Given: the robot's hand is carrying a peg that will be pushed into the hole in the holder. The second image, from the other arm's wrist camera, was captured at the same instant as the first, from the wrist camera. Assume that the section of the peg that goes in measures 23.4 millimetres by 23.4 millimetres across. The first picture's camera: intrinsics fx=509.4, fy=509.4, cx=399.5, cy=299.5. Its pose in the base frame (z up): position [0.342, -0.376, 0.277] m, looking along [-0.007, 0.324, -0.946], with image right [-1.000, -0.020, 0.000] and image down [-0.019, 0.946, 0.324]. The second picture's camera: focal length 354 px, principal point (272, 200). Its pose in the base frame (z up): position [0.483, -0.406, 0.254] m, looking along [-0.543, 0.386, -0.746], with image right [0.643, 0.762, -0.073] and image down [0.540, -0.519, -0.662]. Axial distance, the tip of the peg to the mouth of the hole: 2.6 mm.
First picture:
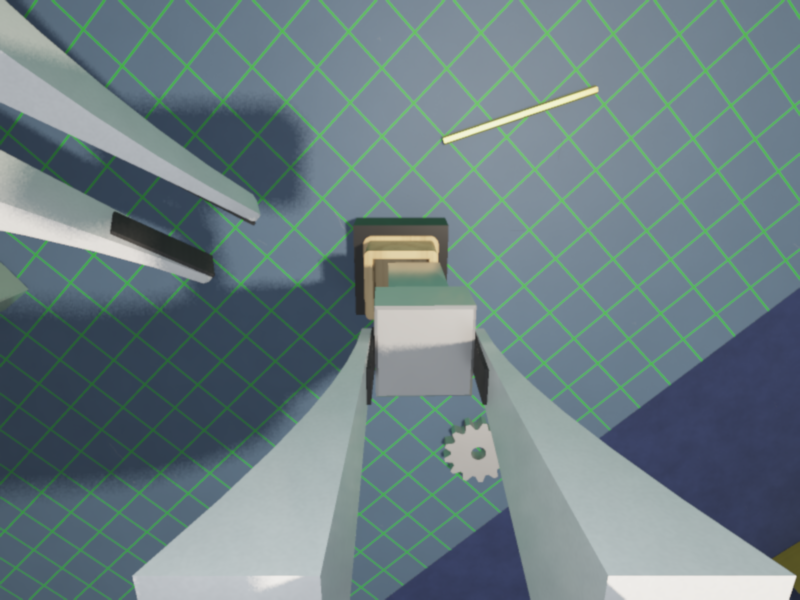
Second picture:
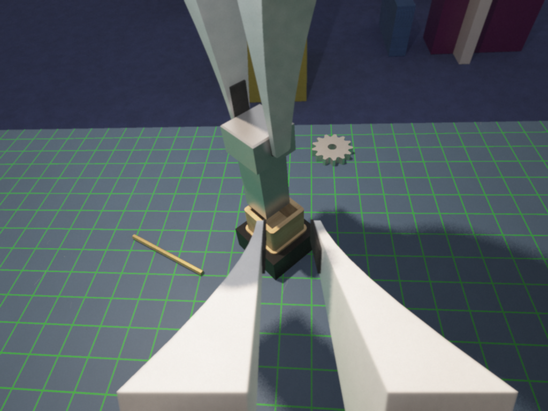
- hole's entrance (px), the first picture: (401, 286)
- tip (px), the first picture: (413, 287)
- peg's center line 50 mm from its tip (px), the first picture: (420, 327)
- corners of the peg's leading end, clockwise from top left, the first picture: (388, 262), (439, 262), (438, 310), (388, 310)
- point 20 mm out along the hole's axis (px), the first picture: (401, 299)
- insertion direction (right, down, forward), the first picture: [0.00, -0.32, 0.95]
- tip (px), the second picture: (268, 203)
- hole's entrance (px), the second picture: (273, 209)
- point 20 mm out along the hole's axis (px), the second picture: (271, 191)
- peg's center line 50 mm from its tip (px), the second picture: (260, 152)
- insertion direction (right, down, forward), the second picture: [0.07, 0.66, 0.75]
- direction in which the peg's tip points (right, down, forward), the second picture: [0.09, 0.68, 0.73]
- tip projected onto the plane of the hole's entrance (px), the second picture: (268, 205)
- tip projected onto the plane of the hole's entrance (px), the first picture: (413, 285)
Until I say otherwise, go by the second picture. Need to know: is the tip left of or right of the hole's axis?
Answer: left
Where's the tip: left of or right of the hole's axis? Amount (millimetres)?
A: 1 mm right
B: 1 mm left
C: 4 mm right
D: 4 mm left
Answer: D
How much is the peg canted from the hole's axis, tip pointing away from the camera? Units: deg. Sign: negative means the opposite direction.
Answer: -1
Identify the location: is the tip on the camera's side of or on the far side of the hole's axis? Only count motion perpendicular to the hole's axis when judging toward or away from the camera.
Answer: far side
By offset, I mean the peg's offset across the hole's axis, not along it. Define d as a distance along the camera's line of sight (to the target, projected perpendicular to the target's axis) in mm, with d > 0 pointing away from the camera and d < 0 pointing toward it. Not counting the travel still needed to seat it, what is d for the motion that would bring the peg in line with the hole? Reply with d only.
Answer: -5
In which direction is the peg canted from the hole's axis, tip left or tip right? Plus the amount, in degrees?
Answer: right, 1°
